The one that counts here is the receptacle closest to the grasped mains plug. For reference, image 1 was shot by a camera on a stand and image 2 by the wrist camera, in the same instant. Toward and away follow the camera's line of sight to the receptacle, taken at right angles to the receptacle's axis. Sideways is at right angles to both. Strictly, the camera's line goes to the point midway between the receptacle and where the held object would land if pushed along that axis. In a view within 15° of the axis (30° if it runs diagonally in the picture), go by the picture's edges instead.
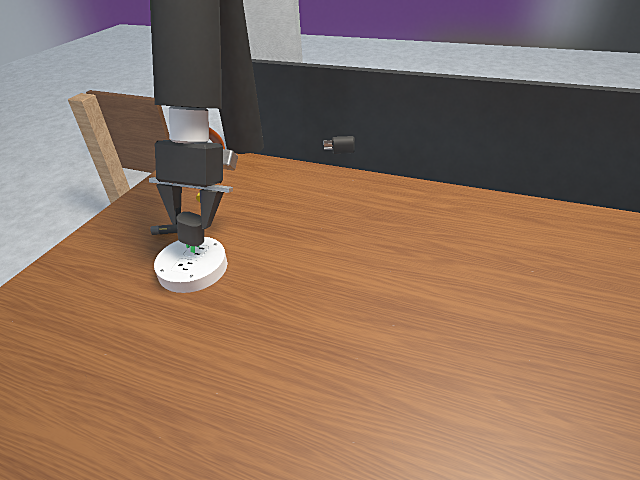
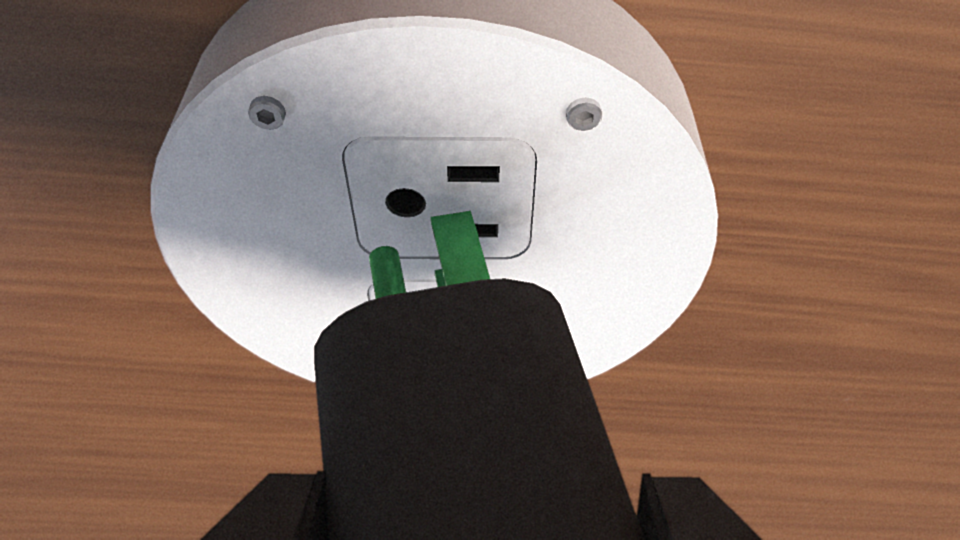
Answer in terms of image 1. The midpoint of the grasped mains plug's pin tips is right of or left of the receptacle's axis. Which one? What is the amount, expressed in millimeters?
5.0 mm left

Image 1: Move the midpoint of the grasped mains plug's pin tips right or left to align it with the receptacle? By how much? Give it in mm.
5.0 mm right

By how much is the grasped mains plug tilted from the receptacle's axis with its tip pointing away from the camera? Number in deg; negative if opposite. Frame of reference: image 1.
9

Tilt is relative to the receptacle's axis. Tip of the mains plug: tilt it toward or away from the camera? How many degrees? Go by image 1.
Toward, 9°

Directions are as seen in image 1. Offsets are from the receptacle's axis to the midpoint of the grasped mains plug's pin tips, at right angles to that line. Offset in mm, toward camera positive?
0.8 mm

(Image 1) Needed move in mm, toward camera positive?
-0.8 mm
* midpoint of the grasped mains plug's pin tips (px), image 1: (191, 248)
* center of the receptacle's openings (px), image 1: (196, 250)
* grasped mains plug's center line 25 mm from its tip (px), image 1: (191, 235)
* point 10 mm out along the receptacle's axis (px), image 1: (194, 245)
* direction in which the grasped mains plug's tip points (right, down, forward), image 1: [-0.17, 0.73, 0.67]
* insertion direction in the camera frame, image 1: [0.04, 0.78, 0.62]
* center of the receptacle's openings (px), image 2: (442, 203)
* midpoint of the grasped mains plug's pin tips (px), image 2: (420, 247)
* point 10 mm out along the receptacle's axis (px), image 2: (439, 249)
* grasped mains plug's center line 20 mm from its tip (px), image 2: (442, 349)
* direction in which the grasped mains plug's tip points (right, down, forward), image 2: [-0.21, -0.75, 0.63]
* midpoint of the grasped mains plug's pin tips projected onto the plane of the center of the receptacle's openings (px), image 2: (422, 219)
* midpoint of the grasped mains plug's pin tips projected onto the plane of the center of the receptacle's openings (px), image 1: (192, 251)

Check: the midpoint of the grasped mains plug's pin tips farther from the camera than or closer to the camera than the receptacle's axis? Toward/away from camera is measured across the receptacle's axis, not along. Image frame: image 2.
farther

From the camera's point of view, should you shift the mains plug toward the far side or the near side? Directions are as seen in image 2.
The near side
